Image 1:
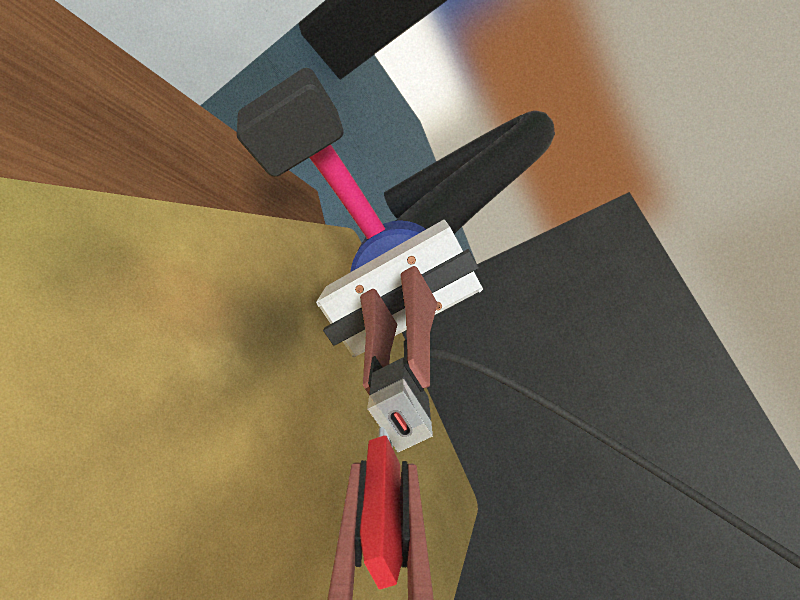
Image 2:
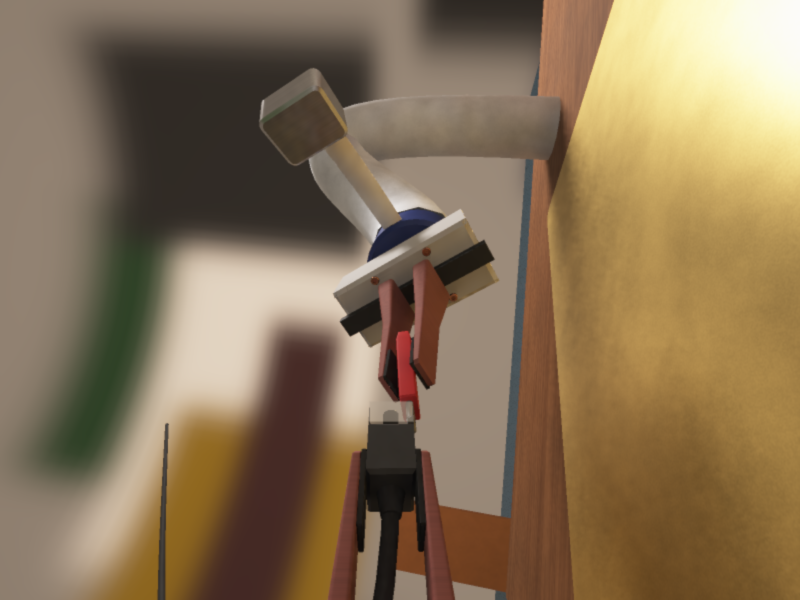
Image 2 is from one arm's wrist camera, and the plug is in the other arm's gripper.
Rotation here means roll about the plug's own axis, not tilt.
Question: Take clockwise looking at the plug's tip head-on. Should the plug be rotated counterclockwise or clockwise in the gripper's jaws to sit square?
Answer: Counterclockwise
